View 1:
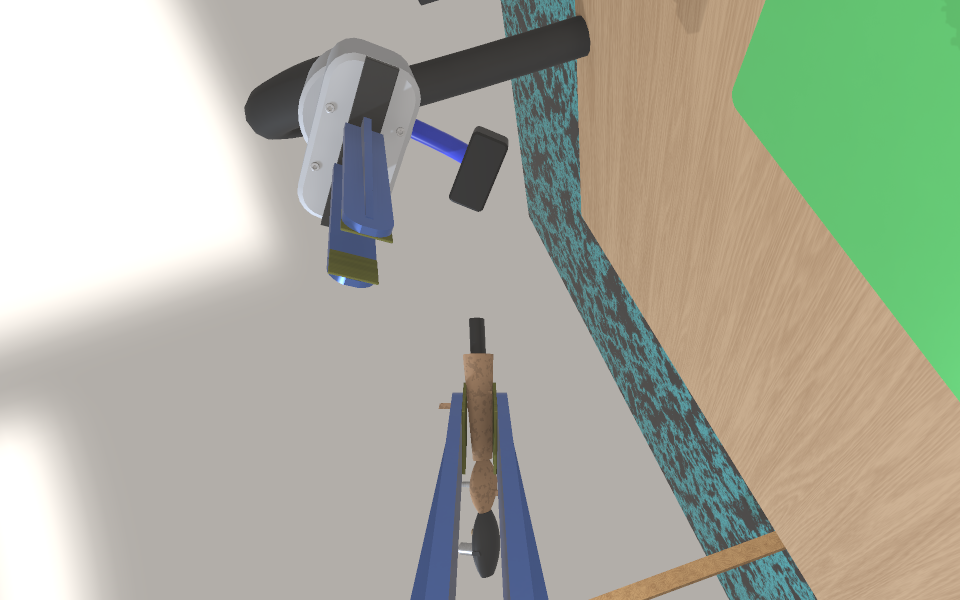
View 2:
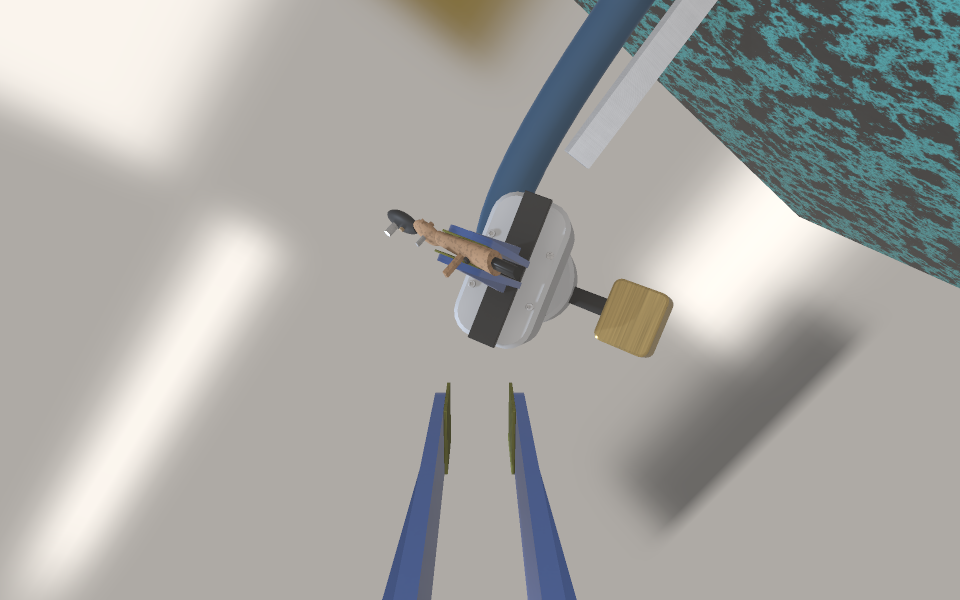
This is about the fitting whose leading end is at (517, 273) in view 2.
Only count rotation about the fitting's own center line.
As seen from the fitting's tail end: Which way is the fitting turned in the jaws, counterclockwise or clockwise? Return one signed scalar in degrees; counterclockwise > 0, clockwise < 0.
27.7
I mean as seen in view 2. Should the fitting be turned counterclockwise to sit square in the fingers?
Yes
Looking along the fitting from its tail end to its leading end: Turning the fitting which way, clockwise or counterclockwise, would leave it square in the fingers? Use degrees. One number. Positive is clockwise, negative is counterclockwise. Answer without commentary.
27.7
